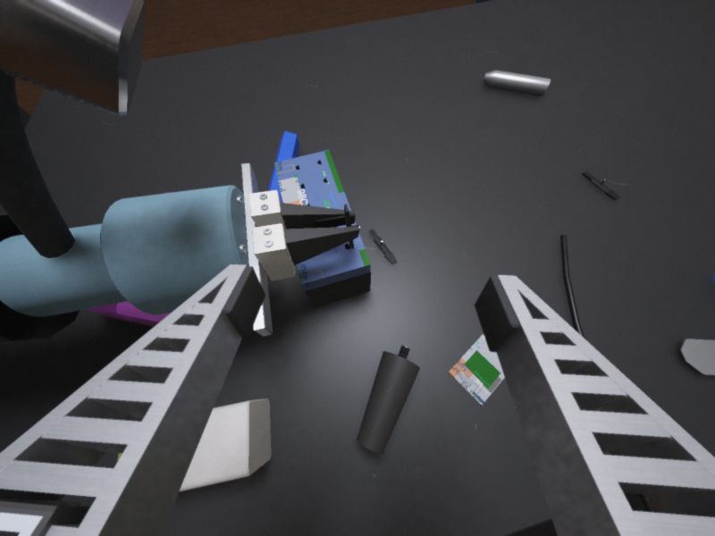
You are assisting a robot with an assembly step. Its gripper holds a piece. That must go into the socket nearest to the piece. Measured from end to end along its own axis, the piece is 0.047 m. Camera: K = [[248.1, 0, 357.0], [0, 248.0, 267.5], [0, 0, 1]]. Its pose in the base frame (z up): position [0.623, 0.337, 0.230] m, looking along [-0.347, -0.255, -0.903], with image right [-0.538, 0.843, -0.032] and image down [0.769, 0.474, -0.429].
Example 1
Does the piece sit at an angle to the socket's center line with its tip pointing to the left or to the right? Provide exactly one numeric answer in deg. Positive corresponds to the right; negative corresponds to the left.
1
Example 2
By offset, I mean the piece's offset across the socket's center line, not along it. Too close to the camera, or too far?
Too close.
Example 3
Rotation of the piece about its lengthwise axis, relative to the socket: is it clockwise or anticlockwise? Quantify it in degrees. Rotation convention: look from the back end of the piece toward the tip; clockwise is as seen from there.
Unclear from this view: somewhere between 19° clockwise and 18° anticlockwise. A closer look or another angle would help.
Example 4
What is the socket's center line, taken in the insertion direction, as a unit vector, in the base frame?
[0.00, 0.00, -1.00]
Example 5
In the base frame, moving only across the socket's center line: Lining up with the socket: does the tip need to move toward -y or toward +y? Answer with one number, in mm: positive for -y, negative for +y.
3.7
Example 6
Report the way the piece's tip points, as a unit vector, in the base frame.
[-0.01, 0.01, -1.00]
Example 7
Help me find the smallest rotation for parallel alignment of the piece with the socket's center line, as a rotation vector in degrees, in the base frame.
[0, -1, 0]
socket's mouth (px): (347, 246)
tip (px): (351, 246)
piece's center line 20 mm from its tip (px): (349, 231)
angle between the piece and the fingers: 83°
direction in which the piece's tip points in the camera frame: [0.04, 0.43, 0.90]
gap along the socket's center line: 2.2 mm
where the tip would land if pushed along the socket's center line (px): (351, 247)
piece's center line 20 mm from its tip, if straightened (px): (350, 231)
